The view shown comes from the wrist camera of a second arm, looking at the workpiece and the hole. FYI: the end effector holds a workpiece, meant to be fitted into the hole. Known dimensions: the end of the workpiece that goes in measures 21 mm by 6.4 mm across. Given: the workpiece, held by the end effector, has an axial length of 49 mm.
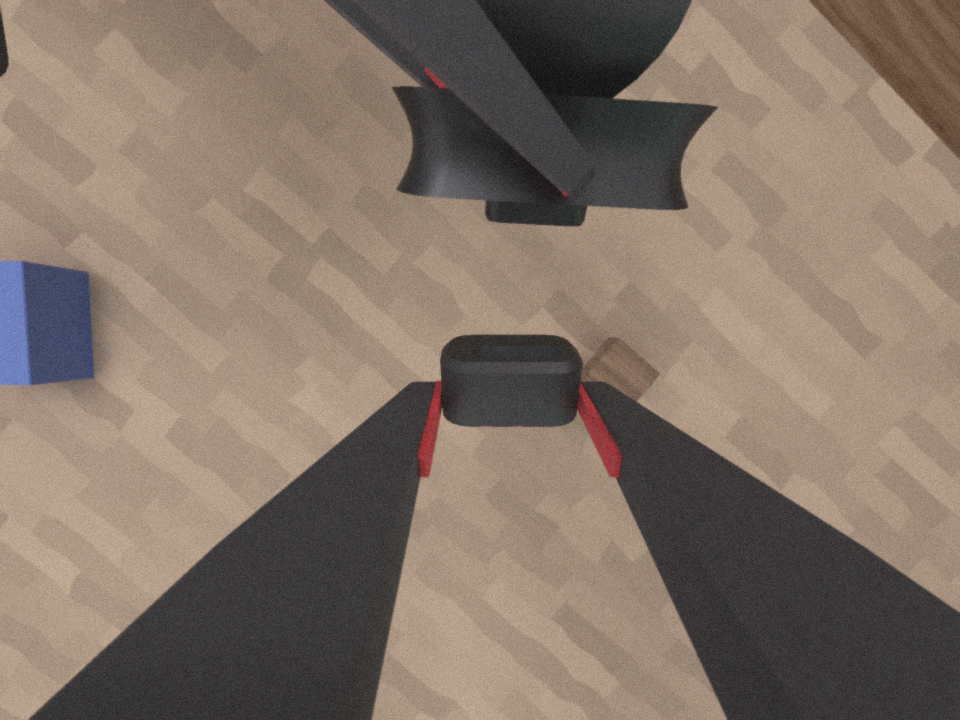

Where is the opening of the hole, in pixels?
(517, 351)
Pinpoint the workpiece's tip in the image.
(534, 221)
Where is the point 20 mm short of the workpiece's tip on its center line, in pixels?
(547, 109)
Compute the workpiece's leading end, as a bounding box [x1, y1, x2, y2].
[487, 217, 581, 226]
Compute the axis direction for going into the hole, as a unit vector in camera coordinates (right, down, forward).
[0.00, 0.90, 0.44]
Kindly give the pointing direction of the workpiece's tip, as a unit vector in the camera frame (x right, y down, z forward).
[-0.05, 0.86, 0.51]
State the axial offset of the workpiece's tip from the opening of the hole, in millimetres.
29
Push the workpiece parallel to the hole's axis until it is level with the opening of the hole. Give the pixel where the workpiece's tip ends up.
(527, 345)
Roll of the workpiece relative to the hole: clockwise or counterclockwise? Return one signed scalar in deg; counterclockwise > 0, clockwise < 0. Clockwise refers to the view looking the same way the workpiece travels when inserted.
0
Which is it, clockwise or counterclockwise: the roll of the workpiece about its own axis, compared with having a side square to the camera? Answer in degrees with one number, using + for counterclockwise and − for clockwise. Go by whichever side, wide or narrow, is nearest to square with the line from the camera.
8
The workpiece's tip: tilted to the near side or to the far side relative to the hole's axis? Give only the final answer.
Far side
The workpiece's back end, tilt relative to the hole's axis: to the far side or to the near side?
Near side
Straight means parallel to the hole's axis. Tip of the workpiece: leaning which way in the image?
Left
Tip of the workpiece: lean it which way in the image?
Right
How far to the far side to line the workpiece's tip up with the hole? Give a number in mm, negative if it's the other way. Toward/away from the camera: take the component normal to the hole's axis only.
-4
